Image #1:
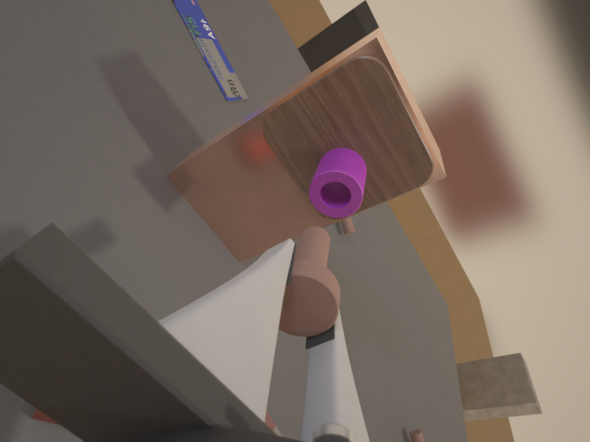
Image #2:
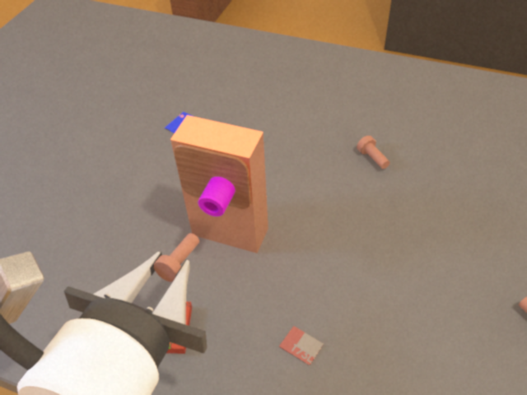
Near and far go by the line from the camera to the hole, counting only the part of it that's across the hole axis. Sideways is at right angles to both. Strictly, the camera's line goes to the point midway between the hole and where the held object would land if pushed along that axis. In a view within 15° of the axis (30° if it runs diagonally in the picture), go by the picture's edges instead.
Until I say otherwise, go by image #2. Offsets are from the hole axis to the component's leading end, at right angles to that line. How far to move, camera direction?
3.2 mm toward the camera.
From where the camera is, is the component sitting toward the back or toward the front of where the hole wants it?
back
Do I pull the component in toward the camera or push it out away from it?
Pull it in toward the camera, 3.2 mm.
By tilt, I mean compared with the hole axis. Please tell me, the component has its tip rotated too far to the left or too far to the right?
Too far to the right.
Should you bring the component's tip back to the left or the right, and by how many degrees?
The left, 9.5°
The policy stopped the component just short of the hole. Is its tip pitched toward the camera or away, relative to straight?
Its tip is pitched away from the camera.
